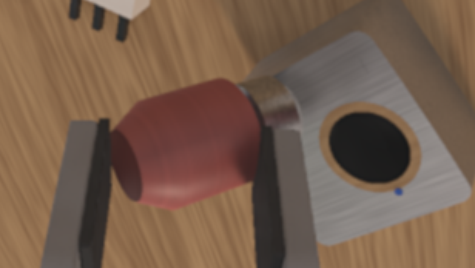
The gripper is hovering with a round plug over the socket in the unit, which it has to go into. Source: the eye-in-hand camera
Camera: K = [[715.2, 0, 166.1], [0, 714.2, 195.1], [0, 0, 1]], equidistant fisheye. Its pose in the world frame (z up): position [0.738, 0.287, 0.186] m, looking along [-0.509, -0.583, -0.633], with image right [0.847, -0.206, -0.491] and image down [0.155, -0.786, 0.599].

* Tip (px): [284, 113]
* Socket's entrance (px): [369, 148]
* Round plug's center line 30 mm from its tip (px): [164, 152]
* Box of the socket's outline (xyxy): [328, 111, 411, 184]
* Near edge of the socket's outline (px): [389, 119]
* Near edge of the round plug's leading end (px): [292, 93]
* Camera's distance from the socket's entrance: 16.0 cm
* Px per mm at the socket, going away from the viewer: 3.5
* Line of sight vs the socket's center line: 39°
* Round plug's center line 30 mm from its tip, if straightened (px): [225, 195]
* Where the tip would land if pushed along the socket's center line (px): [290, 105]

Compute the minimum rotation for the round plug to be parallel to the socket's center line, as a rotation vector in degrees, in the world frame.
[9, 30, 0]

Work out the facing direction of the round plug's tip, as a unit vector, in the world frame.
[0.50, -0.16, -0.85]

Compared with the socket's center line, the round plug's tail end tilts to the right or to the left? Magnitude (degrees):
Left, 31°

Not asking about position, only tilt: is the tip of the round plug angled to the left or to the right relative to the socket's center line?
Right

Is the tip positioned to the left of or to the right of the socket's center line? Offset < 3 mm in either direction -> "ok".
Left

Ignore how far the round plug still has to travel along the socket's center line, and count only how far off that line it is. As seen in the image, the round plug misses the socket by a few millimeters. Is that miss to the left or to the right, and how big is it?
To the left, 19.9 mm

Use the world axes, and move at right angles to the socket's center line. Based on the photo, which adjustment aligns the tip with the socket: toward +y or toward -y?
-y
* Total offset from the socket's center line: 20.0 mm
